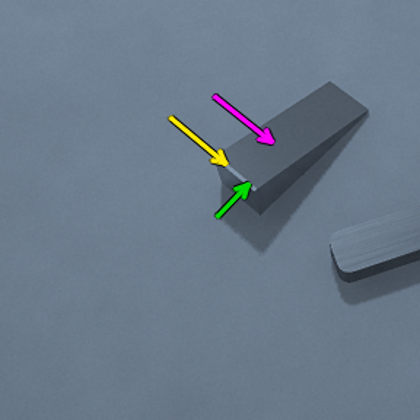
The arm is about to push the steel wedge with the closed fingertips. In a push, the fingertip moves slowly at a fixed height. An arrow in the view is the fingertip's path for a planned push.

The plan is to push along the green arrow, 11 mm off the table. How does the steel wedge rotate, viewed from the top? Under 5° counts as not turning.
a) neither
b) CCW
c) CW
a
